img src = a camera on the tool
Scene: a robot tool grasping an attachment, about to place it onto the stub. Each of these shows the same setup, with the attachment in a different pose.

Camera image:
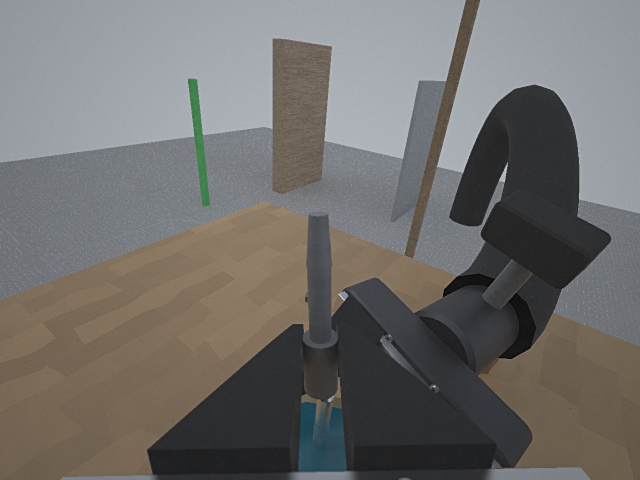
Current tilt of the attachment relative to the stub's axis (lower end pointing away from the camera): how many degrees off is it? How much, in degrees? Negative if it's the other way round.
-11
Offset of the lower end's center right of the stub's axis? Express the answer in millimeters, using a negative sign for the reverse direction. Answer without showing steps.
-2.4
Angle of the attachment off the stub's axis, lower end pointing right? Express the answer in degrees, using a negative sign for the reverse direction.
+6
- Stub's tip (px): (325, 393)
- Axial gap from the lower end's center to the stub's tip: 4.4 mm

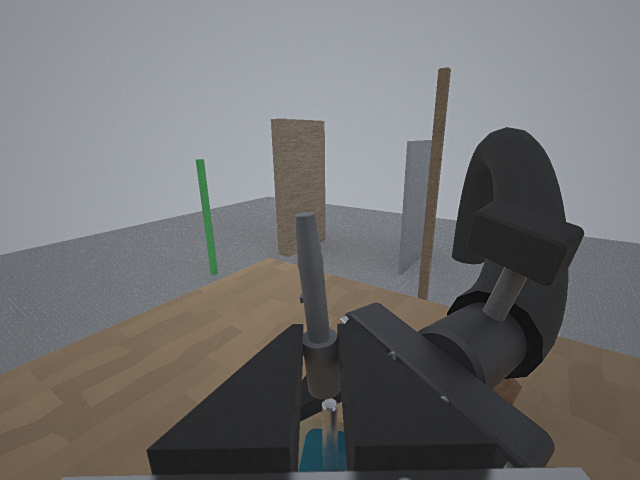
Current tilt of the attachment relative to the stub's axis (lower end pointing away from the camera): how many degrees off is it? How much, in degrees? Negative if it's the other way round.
0
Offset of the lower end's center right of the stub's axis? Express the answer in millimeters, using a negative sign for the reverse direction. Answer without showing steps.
-2.0
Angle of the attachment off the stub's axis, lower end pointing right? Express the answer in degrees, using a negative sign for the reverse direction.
+5
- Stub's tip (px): (330, 403)
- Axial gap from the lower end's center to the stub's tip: 8.6 mm

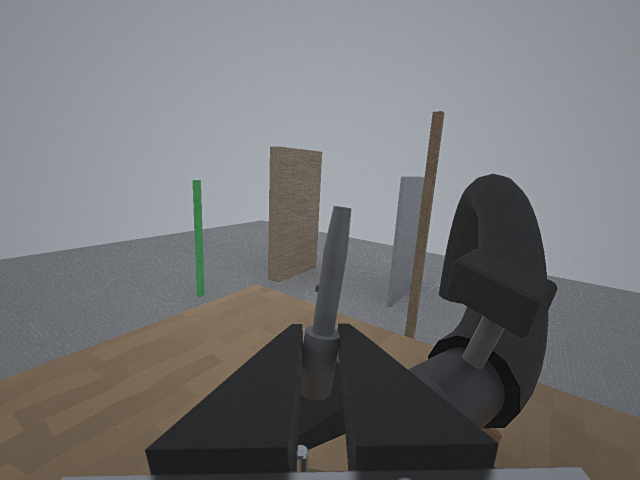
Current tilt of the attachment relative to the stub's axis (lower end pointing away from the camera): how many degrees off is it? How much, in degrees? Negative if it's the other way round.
-7
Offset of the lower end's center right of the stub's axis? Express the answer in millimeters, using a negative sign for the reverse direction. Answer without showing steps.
+4.0
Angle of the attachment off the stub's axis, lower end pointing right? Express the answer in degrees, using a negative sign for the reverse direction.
-6
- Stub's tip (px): (300, 450)
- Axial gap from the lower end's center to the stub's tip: 27.8 mm

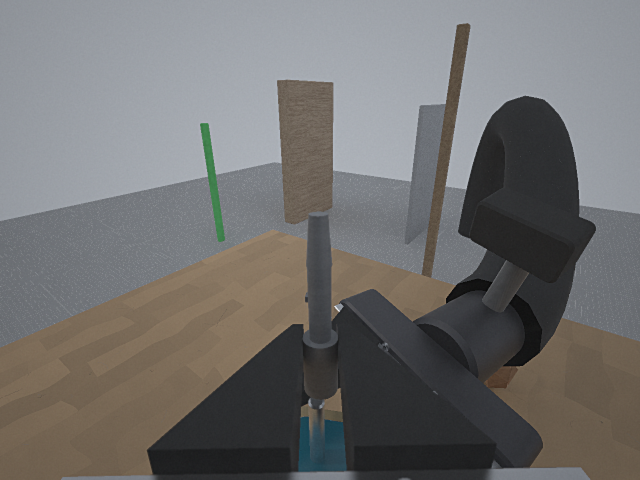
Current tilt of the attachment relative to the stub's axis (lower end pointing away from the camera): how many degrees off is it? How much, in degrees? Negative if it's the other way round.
-6
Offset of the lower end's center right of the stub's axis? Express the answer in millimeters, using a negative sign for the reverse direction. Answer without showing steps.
+2.0
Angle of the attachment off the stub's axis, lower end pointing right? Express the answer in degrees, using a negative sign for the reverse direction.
0
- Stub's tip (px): (316, 400)
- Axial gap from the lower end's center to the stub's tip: 6.4 mm

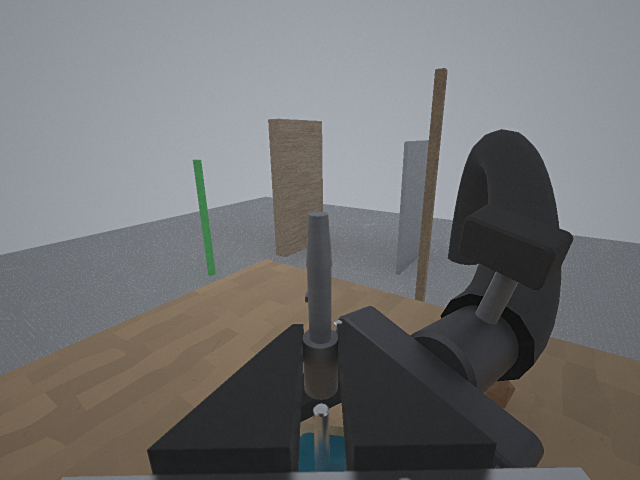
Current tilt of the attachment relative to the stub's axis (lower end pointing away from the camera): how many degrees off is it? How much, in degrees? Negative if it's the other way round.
0
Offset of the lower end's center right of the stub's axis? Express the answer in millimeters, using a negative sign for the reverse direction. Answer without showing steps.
0.0
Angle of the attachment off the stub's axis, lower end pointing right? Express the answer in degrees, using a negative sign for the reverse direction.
0
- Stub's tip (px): (321, 408)
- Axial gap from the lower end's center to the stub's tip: 11.5 mm

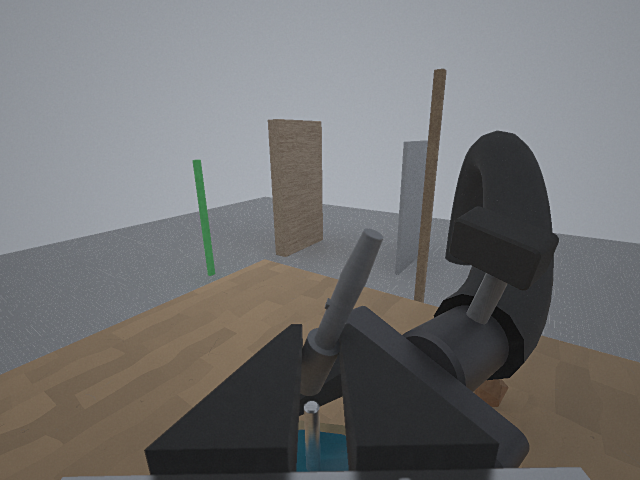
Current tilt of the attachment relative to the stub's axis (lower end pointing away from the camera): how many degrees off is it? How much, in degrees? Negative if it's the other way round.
+10
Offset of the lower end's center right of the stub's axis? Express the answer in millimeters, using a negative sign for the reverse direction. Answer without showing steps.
-2.0
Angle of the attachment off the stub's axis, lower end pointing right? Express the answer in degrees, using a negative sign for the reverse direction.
-19
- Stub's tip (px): (311, 405)
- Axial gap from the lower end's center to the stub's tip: 13.4 mm

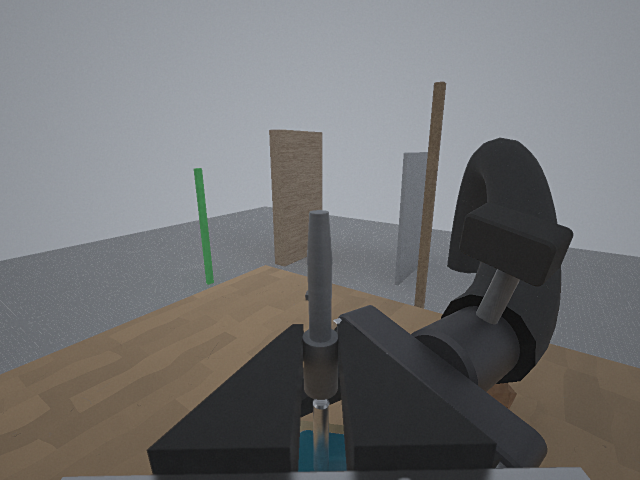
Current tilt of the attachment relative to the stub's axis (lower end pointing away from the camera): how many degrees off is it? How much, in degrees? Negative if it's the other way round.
0
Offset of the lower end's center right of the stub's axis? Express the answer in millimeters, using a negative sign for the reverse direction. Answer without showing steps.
0.0
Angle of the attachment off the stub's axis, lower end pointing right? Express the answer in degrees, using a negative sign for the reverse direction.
0
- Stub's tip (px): (321, 401)
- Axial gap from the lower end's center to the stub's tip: 7.0 mm

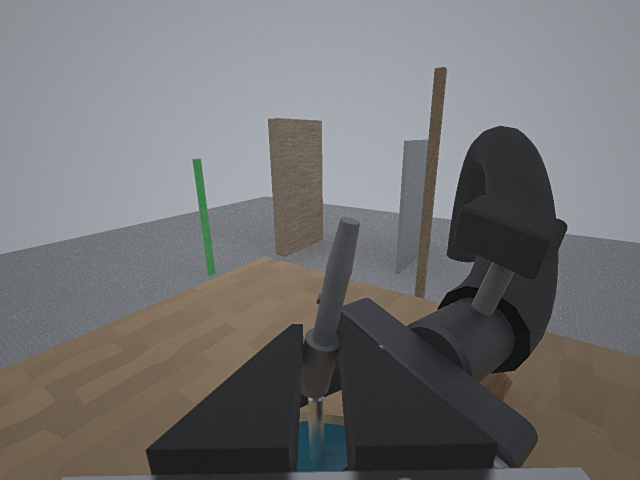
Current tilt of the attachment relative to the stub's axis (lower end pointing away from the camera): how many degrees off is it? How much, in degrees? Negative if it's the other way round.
+4
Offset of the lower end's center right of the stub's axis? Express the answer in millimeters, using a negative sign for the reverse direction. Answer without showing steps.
-1.4
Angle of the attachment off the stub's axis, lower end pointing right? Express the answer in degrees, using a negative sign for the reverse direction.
-11
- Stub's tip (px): (315, 394)
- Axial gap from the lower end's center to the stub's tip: 6.0 mm
